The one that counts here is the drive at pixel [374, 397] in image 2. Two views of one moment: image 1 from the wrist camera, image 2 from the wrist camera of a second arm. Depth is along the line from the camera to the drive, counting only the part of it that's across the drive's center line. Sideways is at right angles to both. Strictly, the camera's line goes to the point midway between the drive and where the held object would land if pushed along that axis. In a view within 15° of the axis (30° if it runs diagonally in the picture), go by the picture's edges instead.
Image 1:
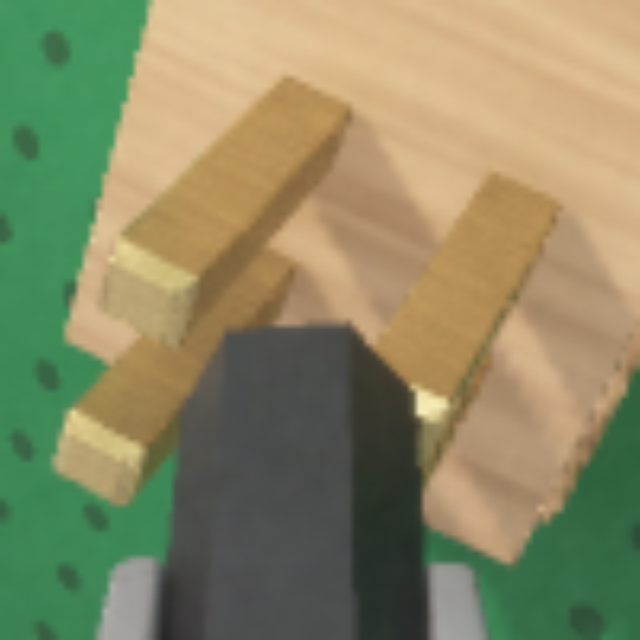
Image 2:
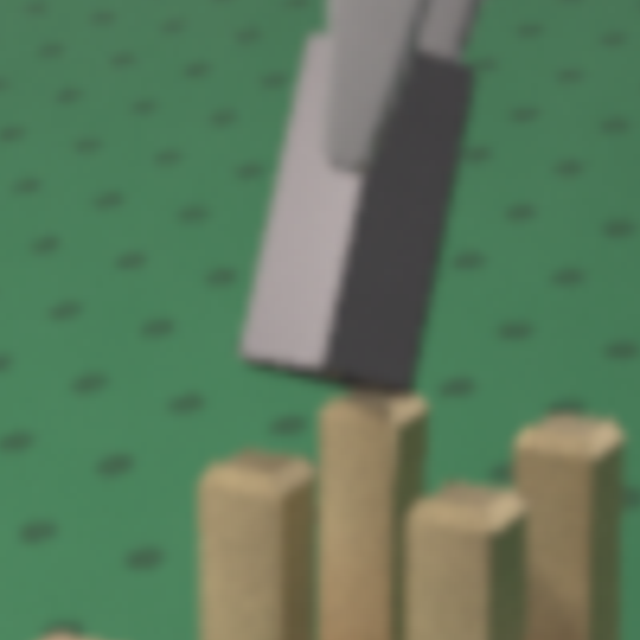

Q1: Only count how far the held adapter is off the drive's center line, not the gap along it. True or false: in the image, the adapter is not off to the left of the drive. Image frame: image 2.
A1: False

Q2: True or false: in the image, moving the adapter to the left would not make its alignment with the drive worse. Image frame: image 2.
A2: False

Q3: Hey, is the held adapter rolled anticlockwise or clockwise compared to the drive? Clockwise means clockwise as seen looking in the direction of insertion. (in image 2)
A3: Anticlockwise

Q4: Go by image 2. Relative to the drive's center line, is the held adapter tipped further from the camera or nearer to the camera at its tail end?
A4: Further

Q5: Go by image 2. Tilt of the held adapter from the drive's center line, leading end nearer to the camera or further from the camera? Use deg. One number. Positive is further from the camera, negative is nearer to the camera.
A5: -20

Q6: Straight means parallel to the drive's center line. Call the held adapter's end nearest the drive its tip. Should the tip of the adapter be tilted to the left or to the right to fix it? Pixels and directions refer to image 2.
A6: The tip should be tilted to the right.

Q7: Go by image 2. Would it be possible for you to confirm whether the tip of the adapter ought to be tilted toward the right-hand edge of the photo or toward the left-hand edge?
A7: It ought to be tilted toward the right-hand edge.

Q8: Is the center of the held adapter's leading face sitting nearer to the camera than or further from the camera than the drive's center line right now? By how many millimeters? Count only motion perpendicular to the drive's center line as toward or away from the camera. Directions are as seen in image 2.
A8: 6.5 mm nearer
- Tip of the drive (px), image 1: (386, 427)
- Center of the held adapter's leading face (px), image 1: (297, 399)
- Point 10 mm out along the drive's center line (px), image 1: (347, 489)
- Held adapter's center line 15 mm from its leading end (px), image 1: (295, 518)
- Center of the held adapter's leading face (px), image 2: (327, 379)
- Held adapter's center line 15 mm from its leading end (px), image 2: (355, 247)
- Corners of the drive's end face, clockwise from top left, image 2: (327, 401), (359, 384), (420, 393), (389, 410)
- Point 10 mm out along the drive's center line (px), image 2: (374, 311)
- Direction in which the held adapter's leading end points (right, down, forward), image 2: [-0.20, 0.96, -0.21]
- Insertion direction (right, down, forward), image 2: [-0.01, 0.99, 0.14]
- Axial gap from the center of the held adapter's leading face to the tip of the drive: 3.9 mm
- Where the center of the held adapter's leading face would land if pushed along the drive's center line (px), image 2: (327, 413)
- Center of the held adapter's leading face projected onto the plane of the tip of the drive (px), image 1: (313, 376)
